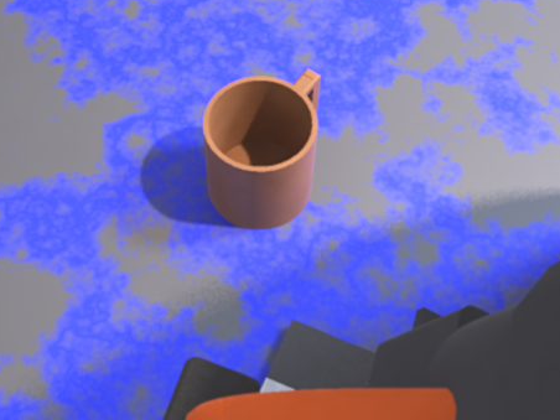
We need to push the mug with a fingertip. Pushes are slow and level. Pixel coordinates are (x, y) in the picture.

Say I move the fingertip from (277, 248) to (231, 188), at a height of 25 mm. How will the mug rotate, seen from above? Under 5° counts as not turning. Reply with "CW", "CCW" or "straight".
CW
